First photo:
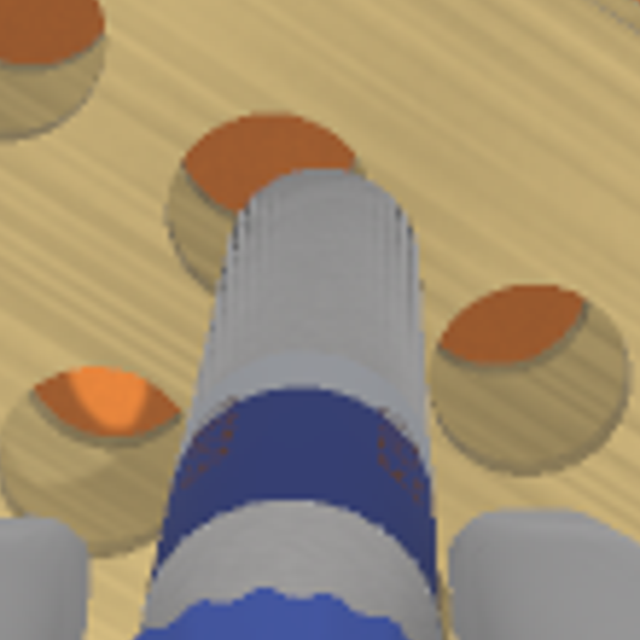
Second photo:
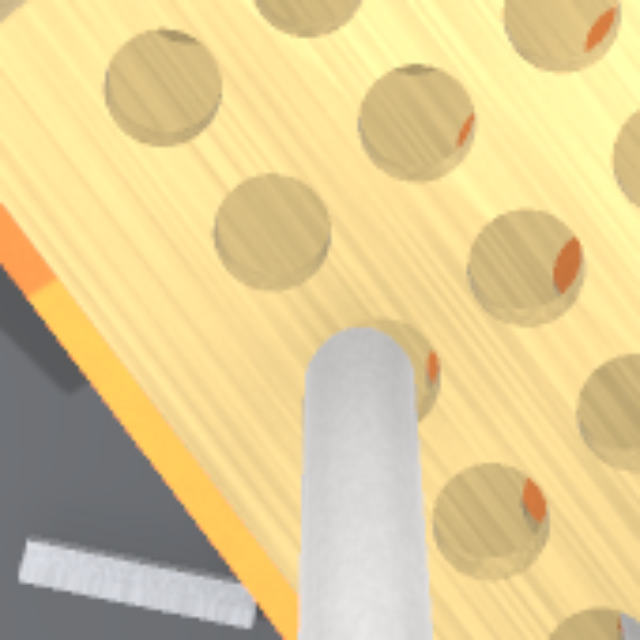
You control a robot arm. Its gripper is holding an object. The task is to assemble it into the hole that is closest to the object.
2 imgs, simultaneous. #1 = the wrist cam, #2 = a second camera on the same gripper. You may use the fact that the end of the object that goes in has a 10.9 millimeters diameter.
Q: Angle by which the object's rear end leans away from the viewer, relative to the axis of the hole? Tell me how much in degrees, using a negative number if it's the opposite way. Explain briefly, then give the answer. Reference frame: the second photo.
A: Leading end at (359, 374)
20 mm back along its center line: (364, 579)
If it were straight, that would be at (355, 568)
The difference has a component of 10.5 px away from the viewer
At about 11.81 px/mm, that's 10.5 / 11.81 = 0.9 mm
Its rear end leans asin(0.9 / 20) = 3° that way, so its leading end points toward the viewer
=> 3

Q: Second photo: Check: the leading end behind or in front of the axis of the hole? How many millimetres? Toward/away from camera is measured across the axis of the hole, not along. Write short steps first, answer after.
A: The second photo: leading end at (359, 374), hole at (381, 377)
The first photo: leading end at (323, 257), hole at (270, 213)
Let g be the gap along the axis, d the offset away from the second photo's camera, and s the offset to the right in the second photo
s ≈ -2.3 mm
In the second photo it looks -0.2 mm out along the axis: 0.64 g + 0.77 d + 0.01 s = -0.2
In the first photo it looks 2.6 mm out along the axis: 0.27 g - 0.92 d + 0.28 s = 2.6
Solving: g = 2.9 mm, d = -2.7 mm
=> In front, 2.7 mm

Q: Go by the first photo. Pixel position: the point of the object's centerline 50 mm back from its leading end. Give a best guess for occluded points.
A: (295, 584)

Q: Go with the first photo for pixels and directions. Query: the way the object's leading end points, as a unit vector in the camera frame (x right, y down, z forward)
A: [0.02, -0.23, 0.97]

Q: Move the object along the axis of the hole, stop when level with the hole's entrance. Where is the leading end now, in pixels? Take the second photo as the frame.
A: (359, 351)

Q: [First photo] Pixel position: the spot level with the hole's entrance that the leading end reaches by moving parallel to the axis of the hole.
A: (321, 243)

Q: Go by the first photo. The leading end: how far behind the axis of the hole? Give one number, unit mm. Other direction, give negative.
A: 2.0

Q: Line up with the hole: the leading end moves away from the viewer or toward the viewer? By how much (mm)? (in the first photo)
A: Toward, 2.0 mm
